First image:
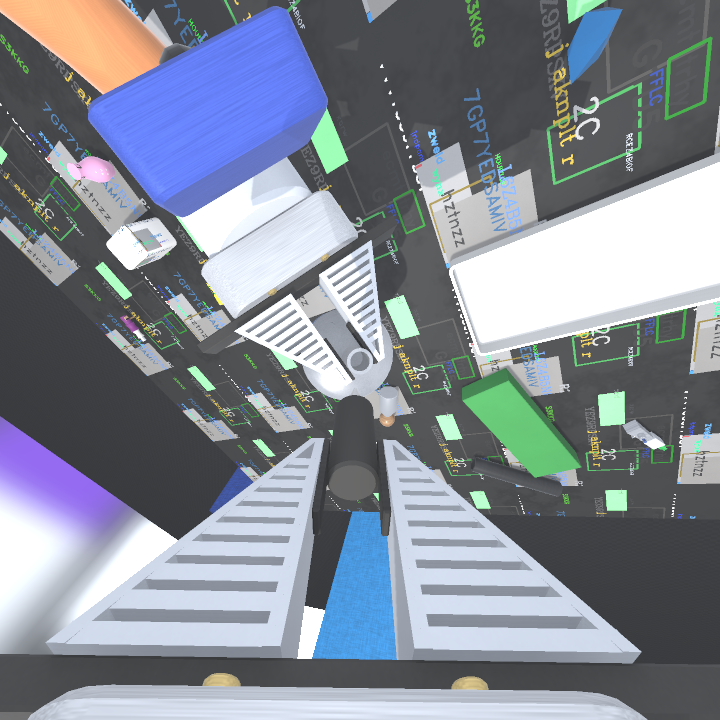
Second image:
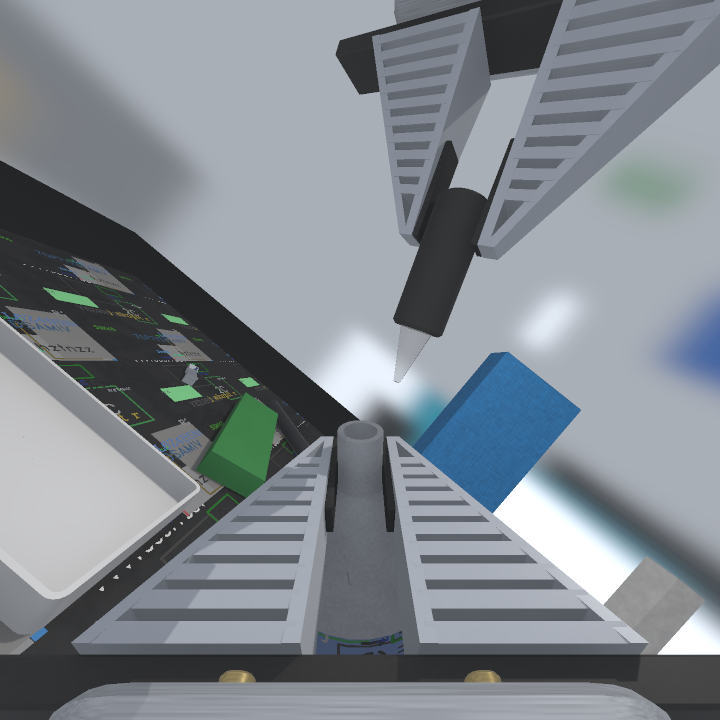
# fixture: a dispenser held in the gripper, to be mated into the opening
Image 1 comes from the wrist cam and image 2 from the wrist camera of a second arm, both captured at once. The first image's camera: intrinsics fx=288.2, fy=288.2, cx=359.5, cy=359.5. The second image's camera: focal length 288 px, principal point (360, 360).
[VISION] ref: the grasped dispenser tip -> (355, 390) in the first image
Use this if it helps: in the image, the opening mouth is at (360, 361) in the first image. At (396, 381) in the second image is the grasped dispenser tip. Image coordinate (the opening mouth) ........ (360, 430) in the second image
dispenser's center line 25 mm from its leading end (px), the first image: (354, 418)
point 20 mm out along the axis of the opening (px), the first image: (368, 366)
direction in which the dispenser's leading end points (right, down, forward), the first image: [0.00, -0.39, 0.92]
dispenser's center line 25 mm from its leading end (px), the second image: (423, 310)
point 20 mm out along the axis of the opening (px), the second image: (361, 371)
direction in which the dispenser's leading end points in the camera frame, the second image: [-0.33, 0.93, 0.12]
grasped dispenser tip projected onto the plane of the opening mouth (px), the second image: (394, 420)
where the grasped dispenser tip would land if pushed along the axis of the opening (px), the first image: (350, 384)

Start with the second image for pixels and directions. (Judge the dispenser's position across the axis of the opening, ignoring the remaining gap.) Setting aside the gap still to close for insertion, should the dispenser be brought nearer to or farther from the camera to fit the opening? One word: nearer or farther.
nearer

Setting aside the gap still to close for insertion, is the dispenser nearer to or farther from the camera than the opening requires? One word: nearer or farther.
farther

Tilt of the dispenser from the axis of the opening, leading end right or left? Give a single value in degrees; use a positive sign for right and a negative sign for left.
-18

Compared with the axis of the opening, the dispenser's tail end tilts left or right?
right

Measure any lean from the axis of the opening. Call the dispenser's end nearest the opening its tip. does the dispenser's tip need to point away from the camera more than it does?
yes

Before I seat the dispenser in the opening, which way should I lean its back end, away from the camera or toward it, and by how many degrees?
Toward the camera, by 9 degrees.

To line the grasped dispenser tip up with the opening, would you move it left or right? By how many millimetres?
11.2 mm left

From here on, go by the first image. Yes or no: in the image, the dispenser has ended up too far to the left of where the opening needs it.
Yes

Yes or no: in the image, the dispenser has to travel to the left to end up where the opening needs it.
No
